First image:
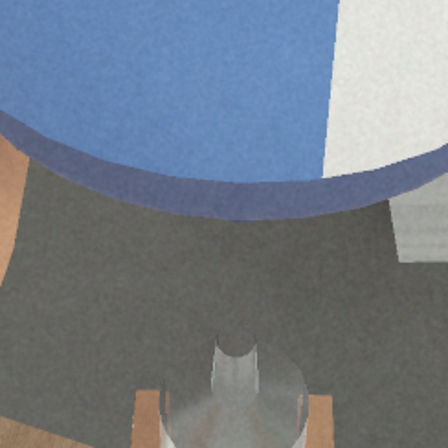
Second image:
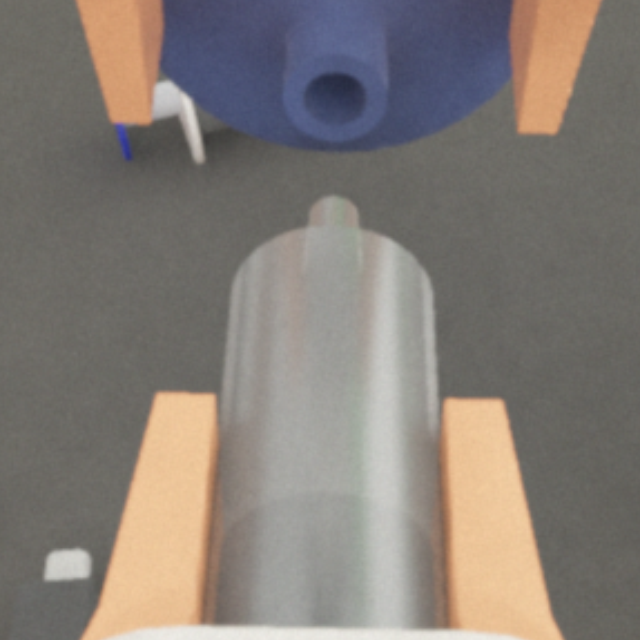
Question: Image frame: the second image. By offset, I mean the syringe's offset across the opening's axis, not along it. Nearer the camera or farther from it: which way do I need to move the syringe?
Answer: Farther from it.
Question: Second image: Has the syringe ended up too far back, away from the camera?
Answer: No
